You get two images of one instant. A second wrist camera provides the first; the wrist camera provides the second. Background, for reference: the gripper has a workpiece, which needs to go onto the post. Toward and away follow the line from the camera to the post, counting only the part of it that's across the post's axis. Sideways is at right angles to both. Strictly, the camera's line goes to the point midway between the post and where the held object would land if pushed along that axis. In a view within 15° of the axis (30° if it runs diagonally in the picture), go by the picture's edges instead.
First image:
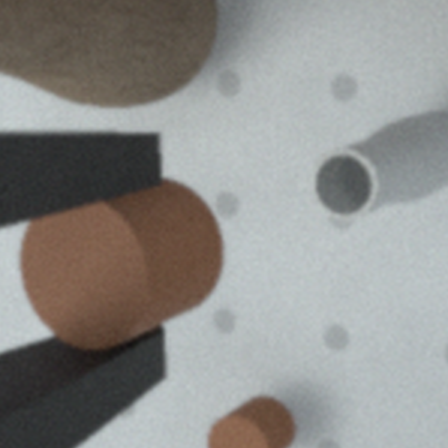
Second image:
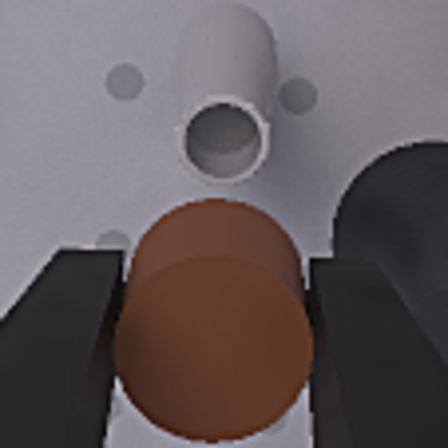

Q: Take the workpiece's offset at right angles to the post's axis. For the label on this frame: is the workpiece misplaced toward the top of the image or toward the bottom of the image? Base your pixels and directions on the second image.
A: Top
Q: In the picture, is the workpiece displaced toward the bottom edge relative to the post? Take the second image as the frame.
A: No
